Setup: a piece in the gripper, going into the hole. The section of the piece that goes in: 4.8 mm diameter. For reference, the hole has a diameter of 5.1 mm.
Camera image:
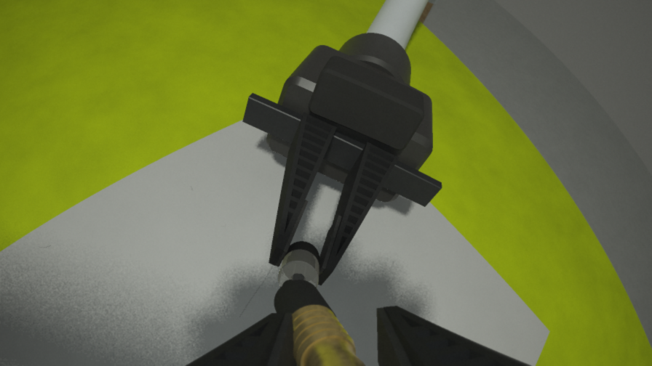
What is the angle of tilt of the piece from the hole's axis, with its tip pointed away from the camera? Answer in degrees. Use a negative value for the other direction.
6
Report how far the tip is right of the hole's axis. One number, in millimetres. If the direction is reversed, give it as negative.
-2.5
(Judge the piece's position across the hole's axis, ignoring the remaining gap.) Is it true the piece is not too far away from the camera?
Yes
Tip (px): (289, 286)
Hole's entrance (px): (298, 279)
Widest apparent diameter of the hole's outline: 14 px
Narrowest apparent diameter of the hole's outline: 12 px
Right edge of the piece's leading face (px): (296, 286)
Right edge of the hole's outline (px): (304, 281)
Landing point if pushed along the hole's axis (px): (293, 269)
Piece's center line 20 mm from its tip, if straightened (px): (282, 317)
